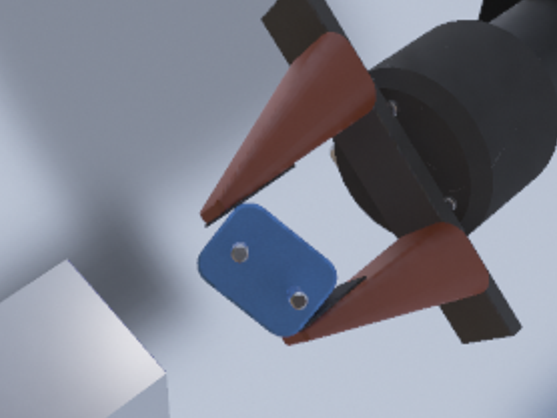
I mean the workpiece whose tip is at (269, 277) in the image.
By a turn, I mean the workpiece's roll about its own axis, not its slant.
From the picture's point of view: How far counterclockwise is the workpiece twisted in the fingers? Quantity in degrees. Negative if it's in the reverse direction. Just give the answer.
18

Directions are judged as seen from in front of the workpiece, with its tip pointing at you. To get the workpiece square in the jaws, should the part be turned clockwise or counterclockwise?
clockwise

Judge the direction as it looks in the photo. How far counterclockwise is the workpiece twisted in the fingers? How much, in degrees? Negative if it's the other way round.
18
